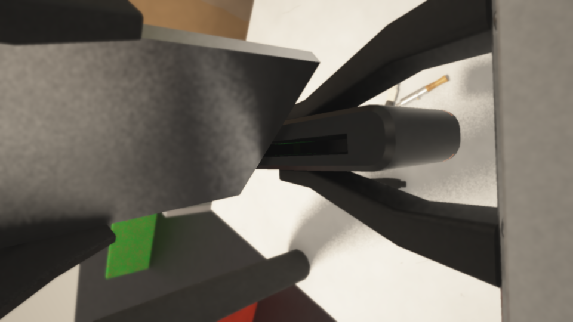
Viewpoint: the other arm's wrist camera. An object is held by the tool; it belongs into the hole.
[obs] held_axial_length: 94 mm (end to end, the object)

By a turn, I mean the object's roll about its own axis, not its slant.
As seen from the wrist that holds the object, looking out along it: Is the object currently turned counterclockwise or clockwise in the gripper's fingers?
Clockwise

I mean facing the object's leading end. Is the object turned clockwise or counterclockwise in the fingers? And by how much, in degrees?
Counterclockwise, 2°

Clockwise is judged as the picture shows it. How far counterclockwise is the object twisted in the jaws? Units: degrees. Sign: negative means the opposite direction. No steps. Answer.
-2

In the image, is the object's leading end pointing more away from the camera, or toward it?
Away

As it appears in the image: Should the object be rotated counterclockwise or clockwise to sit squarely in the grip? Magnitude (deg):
Counterclockwise, 2°
